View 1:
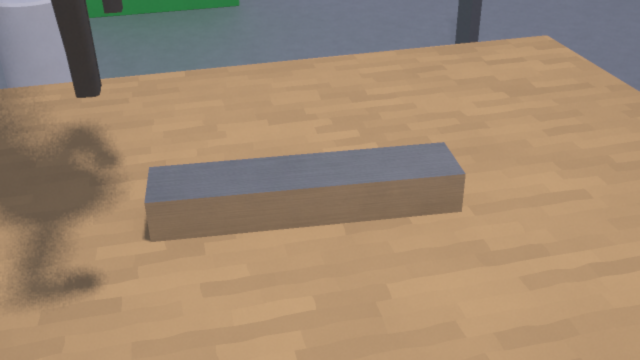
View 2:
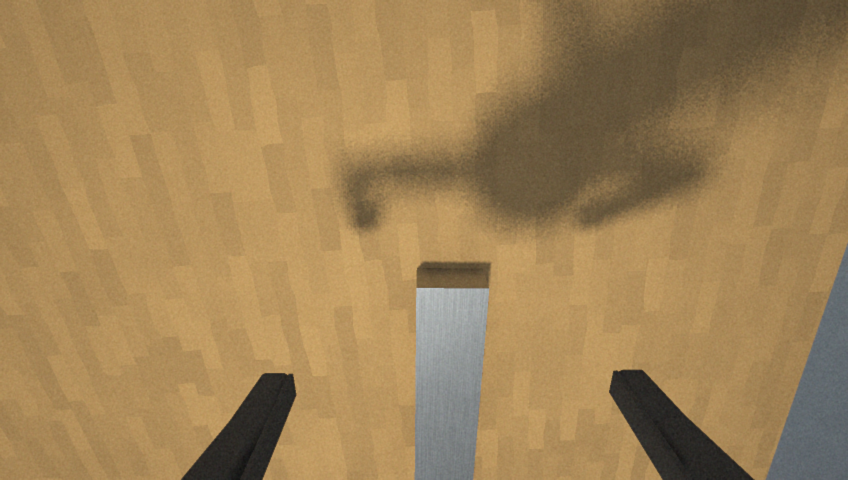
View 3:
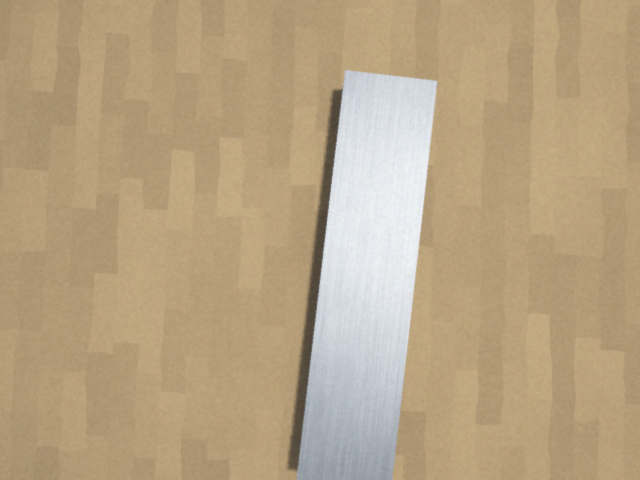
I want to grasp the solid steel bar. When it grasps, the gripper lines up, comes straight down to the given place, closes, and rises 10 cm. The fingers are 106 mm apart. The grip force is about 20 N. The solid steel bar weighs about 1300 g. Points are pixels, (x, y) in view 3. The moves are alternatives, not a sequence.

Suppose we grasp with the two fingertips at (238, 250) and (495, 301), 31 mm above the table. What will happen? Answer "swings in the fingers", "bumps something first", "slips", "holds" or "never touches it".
never touches it

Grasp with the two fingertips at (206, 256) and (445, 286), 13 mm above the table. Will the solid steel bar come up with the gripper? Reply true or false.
true

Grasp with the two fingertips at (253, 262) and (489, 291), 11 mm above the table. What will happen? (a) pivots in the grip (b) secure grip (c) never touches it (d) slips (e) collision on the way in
b

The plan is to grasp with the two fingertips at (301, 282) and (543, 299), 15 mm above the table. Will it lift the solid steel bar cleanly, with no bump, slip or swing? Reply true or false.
true

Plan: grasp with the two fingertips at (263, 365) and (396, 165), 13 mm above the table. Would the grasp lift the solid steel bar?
No.
